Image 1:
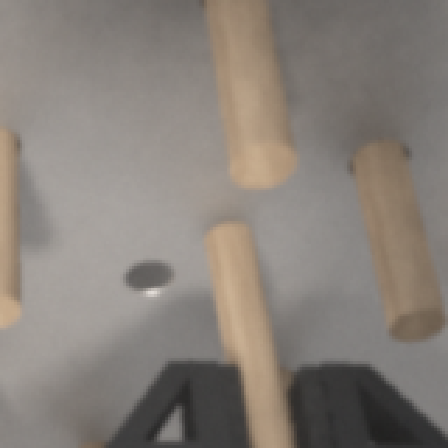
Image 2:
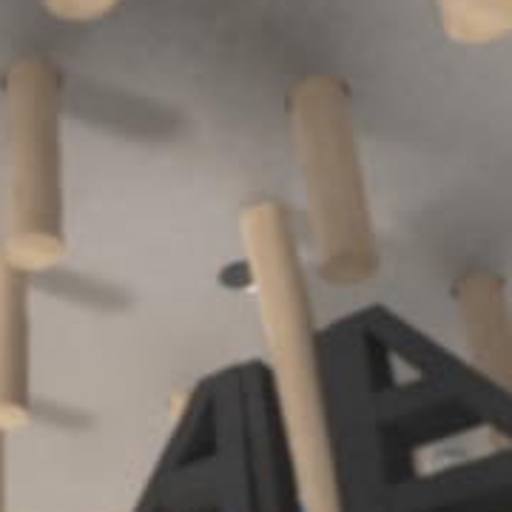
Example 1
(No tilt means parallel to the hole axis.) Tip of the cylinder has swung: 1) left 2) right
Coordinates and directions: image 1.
1
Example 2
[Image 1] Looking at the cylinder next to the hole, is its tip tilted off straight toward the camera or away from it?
Its tip is tilted off toward the camera.
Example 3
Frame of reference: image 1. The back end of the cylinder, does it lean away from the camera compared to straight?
Yes
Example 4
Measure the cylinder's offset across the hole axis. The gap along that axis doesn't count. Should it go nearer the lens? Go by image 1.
No
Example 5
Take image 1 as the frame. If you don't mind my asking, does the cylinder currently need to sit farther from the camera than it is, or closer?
farther
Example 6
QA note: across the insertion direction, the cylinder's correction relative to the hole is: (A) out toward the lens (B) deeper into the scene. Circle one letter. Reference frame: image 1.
B
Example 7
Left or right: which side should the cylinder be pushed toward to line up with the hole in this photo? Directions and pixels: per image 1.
left
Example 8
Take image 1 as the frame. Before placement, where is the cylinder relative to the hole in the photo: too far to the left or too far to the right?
It's too far to the right.
